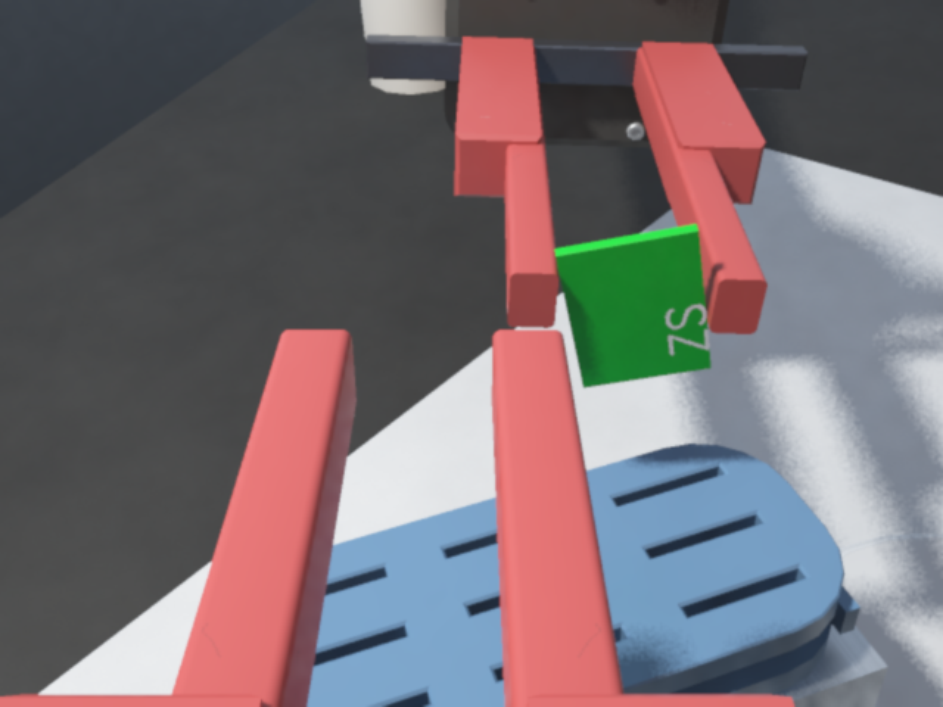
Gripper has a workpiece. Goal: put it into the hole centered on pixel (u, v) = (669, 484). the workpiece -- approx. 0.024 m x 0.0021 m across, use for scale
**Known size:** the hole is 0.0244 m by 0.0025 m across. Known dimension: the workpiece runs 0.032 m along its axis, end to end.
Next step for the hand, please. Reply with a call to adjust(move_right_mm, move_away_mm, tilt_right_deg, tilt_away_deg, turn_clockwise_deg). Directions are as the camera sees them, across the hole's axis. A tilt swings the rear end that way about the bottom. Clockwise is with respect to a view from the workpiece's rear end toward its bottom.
adjust(6.1, 0.3, 8, 5, -20)
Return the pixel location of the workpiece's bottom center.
[646, 375]
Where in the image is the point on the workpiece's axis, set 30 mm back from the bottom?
[626, 248]
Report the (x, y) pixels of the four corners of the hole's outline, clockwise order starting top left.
[612, 496], [719, 464], [725, 472], [618, 504]
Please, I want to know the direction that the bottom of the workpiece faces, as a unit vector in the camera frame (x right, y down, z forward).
[0.23, 0.74, 0.64]
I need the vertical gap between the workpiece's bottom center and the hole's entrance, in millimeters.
28.7 mm
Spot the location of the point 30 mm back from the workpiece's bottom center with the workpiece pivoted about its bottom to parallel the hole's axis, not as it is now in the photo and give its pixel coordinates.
[654, 239]
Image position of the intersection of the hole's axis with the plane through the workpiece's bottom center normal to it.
[678, 376]
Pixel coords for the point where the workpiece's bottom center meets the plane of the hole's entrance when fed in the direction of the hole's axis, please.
[639, 482]
